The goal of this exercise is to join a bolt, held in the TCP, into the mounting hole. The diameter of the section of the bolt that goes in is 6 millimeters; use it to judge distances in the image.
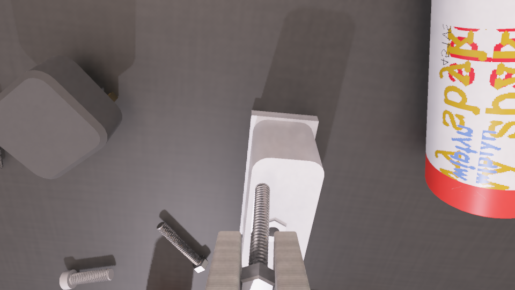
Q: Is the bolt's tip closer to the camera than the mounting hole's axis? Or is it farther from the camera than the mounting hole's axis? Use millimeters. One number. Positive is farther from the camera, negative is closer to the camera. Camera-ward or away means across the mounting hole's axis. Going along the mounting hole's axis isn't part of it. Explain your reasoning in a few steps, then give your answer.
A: Leading end at [262, 188], mounting hole at [272, 231]
Gap along the axis ≈ 16.2 mm
Pushed straight in, it lands at [262, 164]
Its miss has a component of 67.3 px closer to the camera
Scale that way ≈ 1.72 px/mm
Offset = 67.3 / 1.72 = 39.1 mm
So: -39.1
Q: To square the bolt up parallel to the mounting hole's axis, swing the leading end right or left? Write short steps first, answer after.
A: Leading end at [262, 188]
30 mm back along its center line: [259, 249]
If it were straight, that would be at [263, 249]
The difference has a component of 4.6 px left
At about 3.25 px/mm, that's 4.6 / 3.25 = 1.4 mm
Its tail end leans asin(1.4 / 30) = 3° that way, so its leading end points right
So: left
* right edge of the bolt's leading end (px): [270, 188]
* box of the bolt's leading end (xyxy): [254, 182, 270, 194]
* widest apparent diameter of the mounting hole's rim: 14 px
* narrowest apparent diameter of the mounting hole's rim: 10 px
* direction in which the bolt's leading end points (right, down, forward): [0.05, -0.52, 0.86]
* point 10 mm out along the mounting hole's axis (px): [273, 247]
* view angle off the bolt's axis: 38 deg
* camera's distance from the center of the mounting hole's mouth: 17.2 cm
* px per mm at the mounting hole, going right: 2.1
